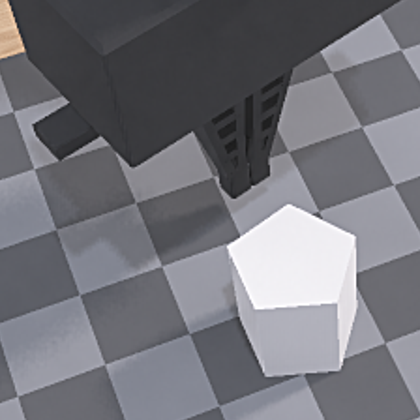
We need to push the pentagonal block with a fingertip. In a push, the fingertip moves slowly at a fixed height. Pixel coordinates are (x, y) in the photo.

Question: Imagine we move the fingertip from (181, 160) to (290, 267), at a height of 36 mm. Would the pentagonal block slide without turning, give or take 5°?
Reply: Yes
